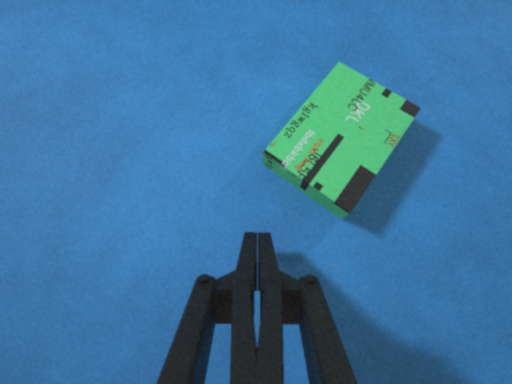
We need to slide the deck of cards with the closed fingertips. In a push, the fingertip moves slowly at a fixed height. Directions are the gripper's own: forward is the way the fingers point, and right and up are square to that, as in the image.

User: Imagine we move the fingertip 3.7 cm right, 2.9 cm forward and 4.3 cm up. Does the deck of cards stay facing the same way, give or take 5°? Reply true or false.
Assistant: true
